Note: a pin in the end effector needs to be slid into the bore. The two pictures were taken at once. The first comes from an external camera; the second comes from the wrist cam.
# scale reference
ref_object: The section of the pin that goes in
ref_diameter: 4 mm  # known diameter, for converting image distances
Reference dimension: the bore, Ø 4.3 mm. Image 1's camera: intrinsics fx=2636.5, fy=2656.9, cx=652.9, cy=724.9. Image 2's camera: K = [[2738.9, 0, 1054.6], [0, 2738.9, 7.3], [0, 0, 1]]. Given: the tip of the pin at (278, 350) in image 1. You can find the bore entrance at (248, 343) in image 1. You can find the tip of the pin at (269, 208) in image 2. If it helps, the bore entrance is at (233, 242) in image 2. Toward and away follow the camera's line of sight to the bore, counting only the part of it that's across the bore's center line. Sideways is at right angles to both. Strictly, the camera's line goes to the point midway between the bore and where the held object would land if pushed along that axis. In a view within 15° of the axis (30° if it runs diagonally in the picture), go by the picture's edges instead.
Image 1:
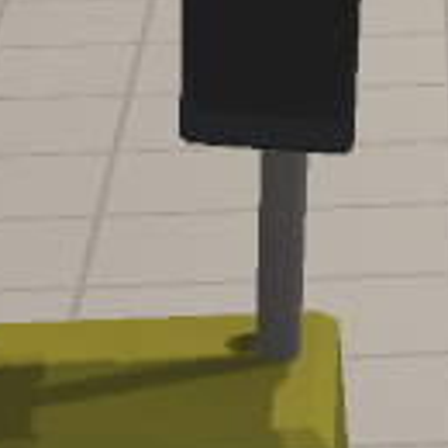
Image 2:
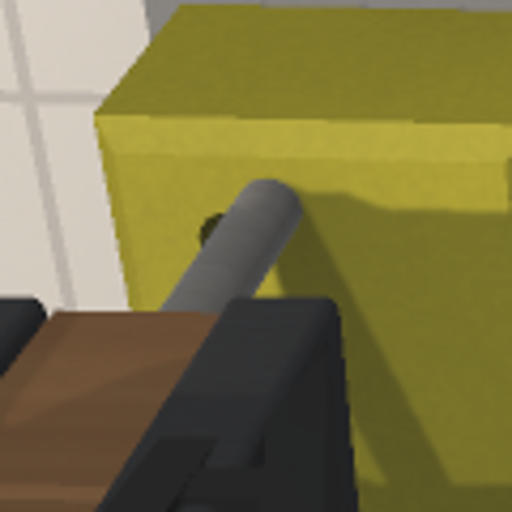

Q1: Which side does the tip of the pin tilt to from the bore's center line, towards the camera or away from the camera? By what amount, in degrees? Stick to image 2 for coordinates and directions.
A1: Away, 7.5°
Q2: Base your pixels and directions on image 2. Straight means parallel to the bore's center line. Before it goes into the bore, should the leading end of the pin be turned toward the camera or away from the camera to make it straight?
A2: toward
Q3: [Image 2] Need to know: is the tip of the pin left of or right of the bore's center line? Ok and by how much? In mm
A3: Right, 0.7 mm
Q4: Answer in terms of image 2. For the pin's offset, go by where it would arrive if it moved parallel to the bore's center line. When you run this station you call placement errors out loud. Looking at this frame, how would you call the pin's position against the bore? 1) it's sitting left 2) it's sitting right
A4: 2
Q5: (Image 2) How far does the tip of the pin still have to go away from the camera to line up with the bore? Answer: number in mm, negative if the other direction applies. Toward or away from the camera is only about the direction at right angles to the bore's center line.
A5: +3.9
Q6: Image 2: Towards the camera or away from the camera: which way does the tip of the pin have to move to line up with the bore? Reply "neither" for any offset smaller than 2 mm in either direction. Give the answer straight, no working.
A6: Away
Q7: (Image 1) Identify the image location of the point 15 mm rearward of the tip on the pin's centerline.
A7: (283, 196)
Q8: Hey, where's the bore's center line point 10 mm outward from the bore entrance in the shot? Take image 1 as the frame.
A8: (238, 239)
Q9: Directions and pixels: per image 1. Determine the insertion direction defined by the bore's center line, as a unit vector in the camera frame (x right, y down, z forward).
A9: [0.01, 0.84, 0.54]
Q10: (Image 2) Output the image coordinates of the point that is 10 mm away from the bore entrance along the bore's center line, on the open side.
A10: (176, 330)
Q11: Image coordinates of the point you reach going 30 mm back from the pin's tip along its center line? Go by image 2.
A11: (112, 447)
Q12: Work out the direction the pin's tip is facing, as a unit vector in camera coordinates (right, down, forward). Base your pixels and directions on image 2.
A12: [0.00, -0.34, 0.94]
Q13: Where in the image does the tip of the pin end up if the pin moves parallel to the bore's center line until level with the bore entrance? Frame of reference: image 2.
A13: (271, 204)
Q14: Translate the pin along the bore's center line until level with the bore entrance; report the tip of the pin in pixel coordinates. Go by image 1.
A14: (278, 355)
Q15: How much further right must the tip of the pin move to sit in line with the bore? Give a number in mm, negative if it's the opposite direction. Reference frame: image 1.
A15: -2.6
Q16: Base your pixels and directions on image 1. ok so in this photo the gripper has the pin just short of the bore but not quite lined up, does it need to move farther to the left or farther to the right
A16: farther to the left
